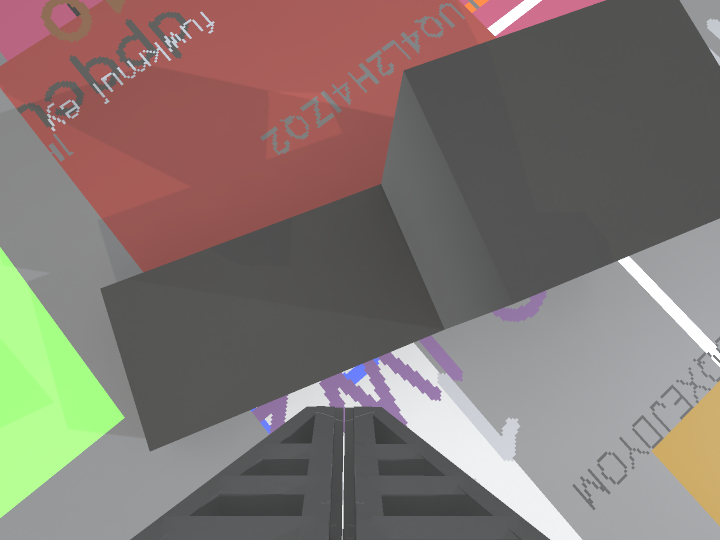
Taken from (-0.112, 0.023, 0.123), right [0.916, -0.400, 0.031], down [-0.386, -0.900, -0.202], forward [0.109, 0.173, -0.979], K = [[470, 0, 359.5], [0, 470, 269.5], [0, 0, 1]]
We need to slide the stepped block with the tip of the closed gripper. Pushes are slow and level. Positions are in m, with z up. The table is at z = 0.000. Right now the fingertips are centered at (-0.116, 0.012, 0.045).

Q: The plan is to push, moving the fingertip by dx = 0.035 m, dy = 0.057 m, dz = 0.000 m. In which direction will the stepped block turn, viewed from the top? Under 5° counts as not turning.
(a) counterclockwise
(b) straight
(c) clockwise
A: c

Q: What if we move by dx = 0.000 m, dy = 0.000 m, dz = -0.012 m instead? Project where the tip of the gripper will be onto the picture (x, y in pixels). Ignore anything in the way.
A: (343, 434)

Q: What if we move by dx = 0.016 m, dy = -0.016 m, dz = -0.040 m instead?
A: (431, 454)

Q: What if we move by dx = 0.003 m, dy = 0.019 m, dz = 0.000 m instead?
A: (314, 326)
